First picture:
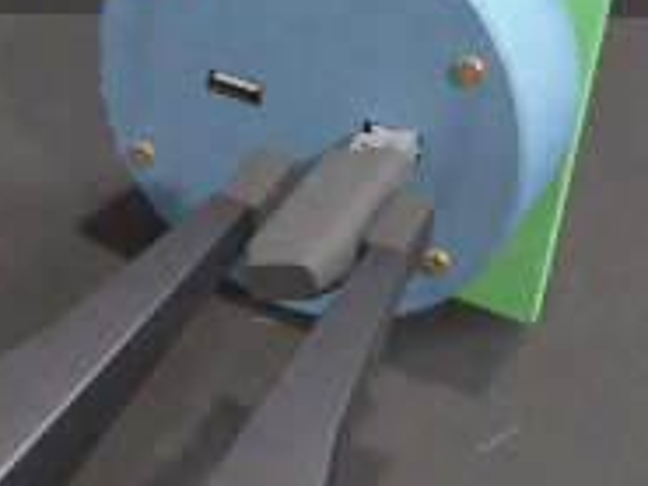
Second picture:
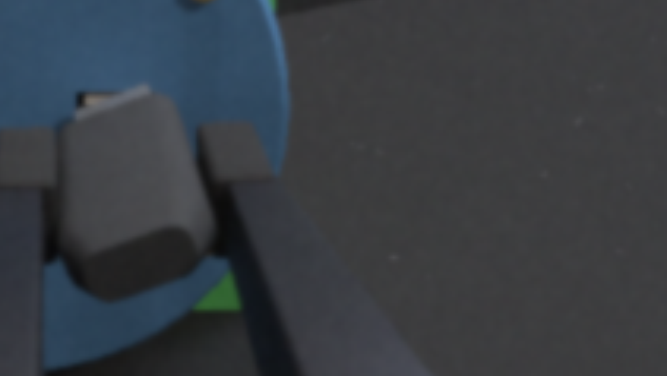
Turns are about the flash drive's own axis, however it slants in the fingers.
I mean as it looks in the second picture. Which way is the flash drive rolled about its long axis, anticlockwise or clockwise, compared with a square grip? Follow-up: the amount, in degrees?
anticlockwise, 20.3 degrees
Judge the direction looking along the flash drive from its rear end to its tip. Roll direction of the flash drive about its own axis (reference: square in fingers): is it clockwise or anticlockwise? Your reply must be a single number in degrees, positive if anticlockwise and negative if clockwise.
20.3
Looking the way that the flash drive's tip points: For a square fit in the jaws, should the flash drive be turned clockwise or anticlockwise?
clockwise
